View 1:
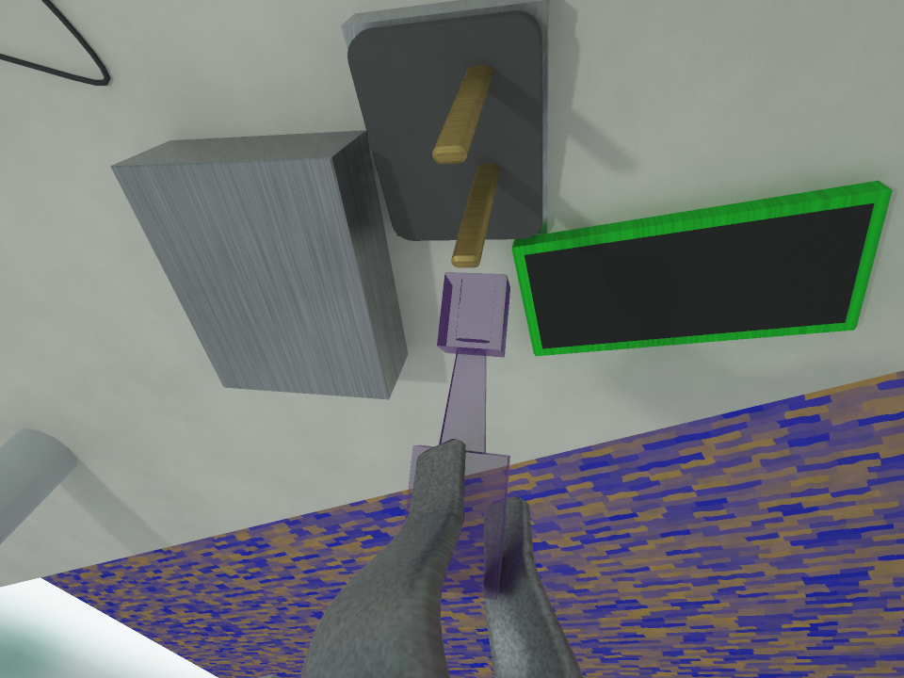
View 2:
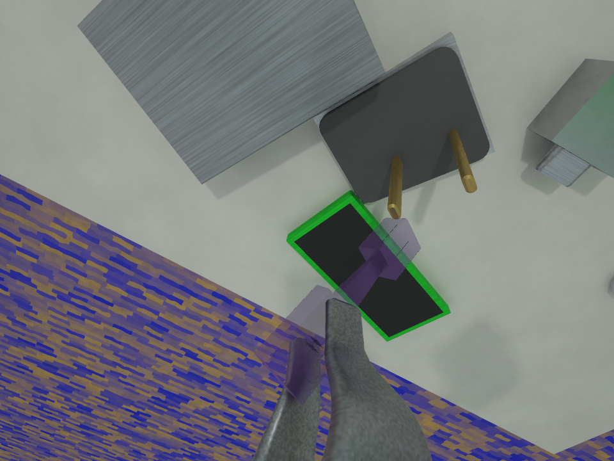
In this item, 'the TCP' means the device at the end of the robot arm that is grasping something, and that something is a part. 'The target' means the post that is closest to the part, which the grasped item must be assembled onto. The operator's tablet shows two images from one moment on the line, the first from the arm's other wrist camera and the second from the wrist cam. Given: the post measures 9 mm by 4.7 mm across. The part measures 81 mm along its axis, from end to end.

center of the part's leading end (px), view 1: (478, 280)
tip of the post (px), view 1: (464, 264)
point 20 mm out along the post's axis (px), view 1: (453, 309)
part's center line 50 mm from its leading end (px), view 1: (461, 460)
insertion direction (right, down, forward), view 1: [0.17, -0.73, 0.66]
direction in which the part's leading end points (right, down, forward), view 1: [0.10, -0.98, 0.17]
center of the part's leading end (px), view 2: (402, 232)
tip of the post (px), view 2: (394, 213)
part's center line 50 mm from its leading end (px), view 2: (334, 313)
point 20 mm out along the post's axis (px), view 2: (392, 238)
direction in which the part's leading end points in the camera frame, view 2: [0.66, -0.63, 0.41]
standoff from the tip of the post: 10 mm
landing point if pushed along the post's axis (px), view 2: (403, 220)
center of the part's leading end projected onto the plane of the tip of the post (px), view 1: (483, 258)
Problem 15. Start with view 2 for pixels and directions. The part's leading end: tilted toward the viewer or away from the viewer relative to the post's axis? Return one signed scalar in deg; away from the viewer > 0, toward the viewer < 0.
-13.4
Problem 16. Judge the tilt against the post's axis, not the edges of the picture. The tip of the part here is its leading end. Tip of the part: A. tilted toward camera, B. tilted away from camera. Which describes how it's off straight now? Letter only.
A
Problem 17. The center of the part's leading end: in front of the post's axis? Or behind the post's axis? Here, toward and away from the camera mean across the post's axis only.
behind
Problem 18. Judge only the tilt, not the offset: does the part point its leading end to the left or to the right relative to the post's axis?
right
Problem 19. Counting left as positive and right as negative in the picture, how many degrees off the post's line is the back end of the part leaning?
29.7°
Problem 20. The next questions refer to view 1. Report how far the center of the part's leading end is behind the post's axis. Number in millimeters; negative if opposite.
-4
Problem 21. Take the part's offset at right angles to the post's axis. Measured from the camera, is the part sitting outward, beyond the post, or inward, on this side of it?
Inward
